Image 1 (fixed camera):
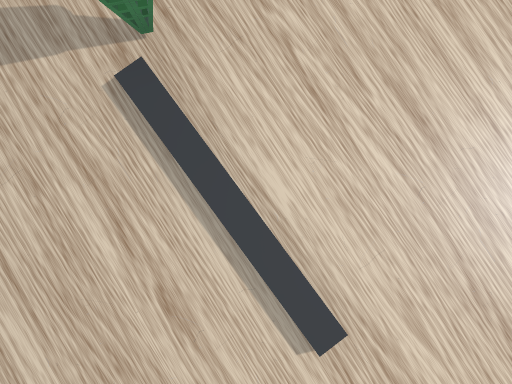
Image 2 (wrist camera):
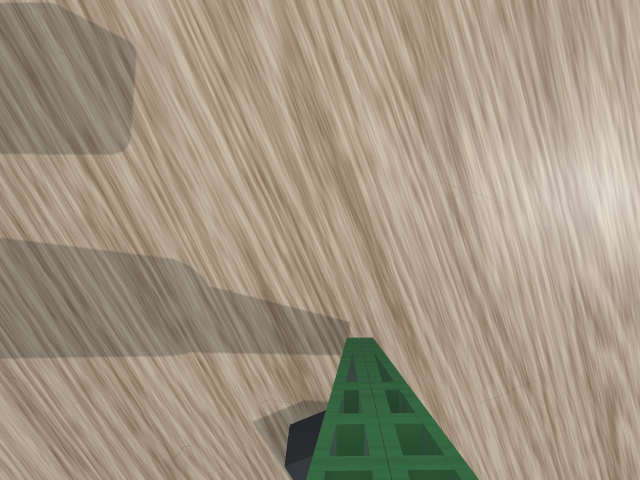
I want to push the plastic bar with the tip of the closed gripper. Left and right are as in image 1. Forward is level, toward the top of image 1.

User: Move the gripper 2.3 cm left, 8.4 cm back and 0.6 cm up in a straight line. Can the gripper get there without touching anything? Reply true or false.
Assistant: false
